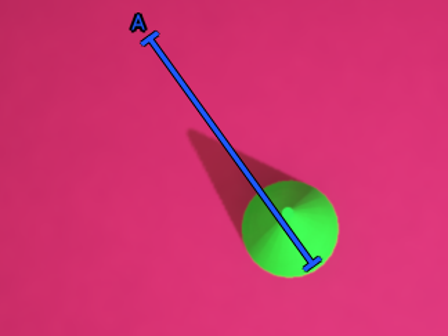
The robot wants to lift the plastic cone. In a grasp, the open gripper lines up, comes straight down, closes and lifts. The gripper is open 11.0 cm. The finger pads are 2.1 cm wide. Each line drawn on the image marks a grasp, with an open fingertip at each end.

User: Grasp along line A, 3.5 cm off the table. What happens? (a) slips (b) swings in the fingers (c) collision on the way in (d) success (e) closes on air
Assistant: d
